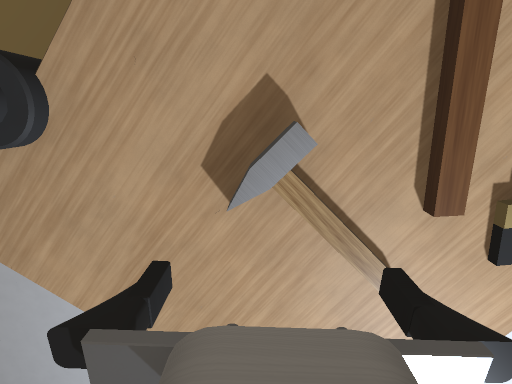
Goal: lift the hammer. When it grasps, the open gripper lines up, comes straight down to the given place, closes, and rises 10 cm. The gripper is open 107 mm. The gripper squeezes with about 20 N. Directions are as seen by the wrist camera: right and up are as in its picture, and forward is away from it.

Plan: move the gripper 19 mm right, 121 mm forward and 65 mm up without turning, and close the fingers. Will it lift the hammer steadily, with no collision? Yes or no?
Yes
